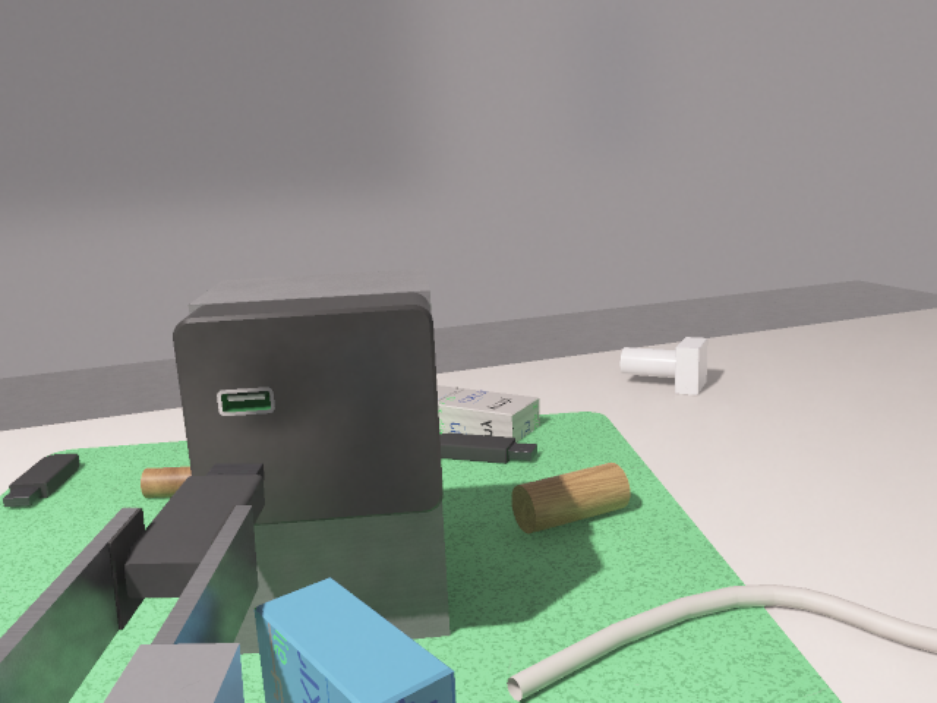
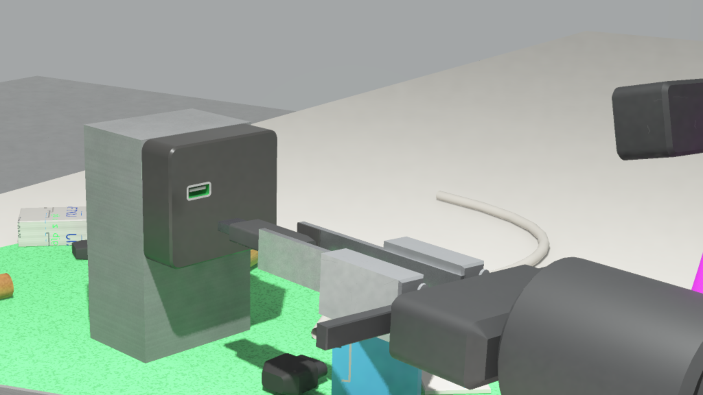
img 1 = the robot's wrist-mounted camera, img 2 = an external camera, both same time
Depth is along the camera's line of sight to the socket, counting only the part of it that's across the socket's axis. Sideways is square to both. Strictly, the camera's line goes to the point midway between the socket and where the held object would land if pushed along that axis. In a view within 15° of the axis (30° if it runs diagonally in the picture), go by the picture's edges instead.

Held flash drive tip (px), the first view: [239, 471]
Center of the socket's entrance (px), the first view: [246, 401]
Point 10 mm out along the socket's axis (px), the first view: [239, 413]
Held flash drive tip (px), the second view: [227, 224]
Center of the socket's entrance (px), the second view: [198, 191]
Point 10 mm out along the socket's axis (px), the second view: [212, 195]
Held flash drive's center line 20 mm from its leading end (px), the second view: [254, 233]
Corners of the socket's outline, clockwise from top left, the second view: [188, 187], [209, 183], [209, 194], [188, 198]
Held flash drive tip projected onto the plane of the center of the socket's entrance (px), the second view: [200, 215]
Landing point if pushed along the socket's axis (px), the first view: [253, 443]
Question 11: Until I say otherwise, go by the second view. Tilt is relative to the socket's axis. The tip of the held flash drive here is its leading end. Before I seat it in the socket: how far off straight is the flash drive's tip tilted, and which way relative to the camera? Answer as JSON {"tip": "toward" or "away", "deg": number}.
{"tip": "away", "deg": 3.4}
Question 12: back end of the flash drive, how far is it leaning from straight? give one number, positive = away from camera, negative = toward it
-3.4°
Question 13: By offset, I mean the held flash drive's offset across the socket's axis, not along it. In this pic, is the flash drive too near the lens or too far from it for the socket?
Too far
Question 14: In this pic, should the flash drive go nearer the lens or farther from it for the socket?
Nearer
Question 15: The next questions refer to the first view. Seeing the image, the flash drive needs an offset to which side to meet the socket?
The left
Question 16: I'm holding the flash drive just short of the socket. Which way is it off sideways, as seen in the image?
Right.
